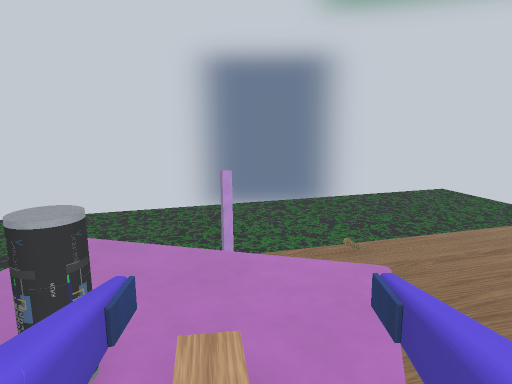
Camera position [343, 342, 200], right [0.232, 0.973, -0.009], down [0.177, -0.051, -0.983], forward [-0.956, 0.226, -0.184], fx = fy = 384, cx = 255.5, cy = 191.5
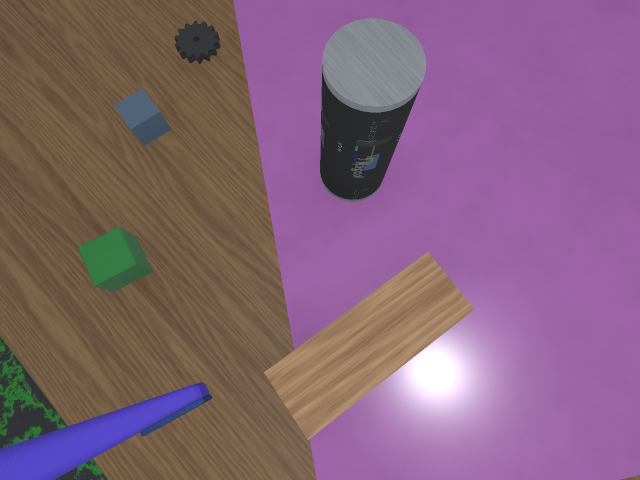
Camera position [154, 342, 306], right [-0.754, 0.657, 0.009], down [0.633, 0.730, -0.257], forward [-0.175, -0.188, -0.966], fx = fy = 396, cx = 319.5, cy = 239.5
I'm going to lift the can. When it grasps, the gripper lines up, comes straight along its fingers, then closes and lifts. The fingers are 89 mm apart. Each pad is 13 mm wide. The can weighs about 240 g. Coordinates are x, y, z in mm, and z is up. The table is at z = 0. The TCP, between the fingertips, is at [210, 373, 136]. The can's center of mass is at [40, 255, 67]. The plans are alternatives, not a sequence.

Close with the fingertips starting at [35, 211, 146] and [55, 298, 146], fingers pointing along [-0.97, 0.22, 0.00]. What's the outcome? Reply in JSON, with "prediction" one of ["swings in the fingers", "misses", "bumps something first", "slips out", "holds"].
{"prediction": "misses"}

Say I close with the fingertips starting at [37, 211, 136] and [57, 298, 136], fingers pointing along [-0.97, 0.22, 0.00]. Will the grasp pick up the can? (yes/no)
yes

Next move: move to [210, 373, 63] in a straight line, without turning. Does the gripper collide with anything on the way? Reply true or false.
false

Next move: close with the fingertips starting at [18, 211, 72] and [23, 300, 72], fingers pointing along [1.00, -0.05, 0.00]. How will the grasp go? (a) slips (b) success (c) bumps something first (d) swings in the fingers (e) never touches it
a

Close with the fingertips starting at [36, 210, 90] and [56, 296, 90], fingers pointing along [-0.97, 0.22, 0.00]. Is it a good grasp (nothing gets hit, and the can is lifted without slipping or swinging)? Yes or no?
Yes

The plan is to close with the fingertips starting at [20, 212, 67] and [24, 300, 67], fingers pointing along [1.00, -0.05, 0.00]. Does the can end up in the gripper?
No.

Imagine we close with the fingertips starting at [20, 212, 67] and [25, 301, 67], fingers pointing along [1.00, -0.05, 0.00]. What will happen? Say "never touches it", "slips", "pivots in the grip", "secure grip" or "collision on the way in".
slips

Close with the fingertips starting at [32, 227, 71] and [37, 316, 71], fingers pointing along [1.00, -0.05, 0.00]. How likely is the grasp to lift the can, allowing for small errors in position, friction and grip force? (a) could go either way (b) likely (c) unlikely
a
